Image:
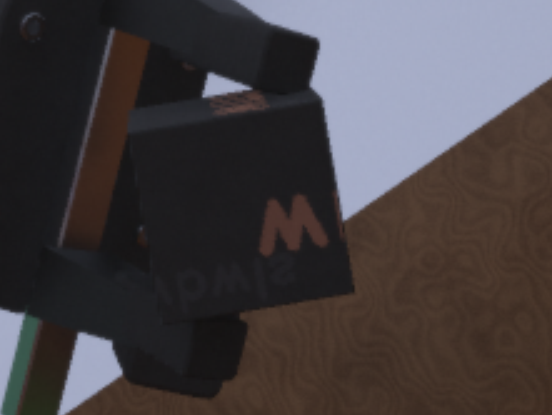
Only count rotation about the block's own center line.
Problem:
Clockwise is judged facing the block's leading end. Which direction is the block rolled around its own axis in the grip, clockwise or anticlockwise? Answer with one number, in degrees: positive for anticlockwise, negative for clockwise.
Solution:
+24
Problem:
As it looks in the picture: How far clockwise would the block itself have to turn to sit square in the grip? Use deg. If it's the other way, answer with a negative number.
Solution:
+24
